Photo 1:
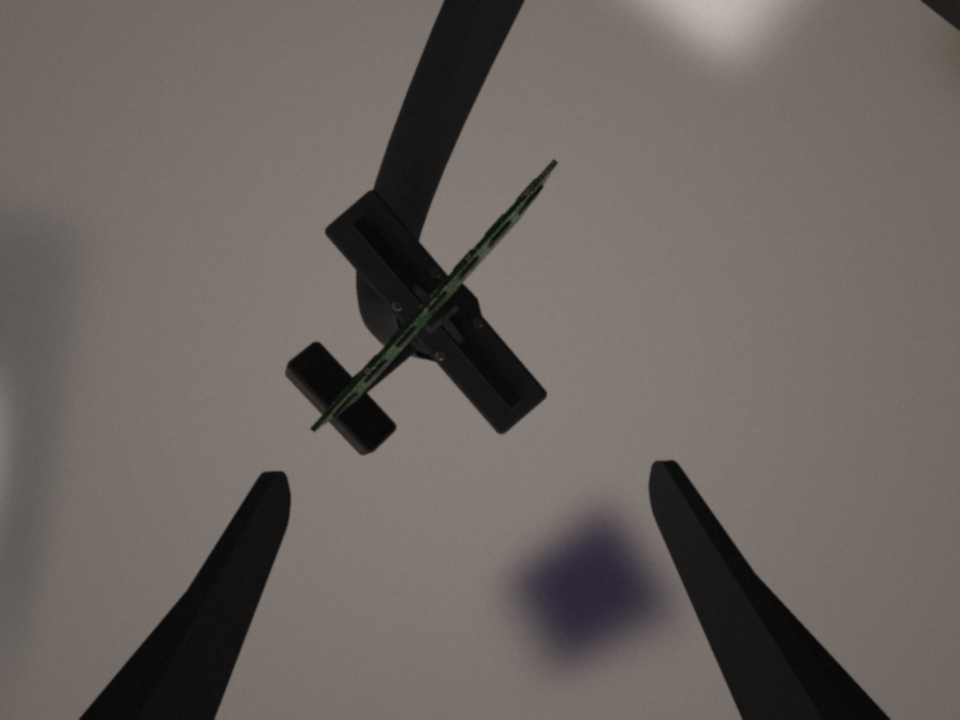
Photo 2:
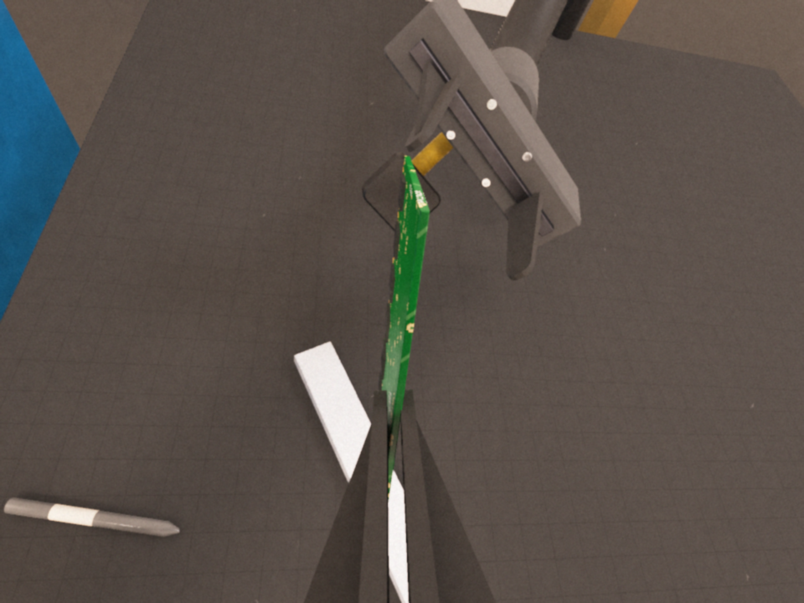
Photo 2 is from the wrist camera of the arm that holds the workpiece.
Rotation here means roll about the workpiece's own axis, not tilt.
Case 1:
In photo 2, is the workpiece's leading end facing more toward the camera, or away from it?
Away
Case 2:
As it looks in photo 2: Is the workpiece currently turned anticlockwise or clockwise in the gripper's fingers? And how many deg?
7° clockwise
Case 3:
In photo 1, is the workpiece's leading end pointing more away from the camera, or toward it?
Toward
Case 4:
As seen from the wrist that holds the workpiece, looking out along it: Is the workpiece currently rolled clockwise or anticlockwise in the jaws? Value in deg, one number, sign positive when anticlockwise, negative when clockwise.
-7
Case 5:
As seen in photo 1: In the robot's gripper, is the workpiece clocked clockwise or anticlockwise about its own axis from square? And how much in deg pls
7° anticlockwise
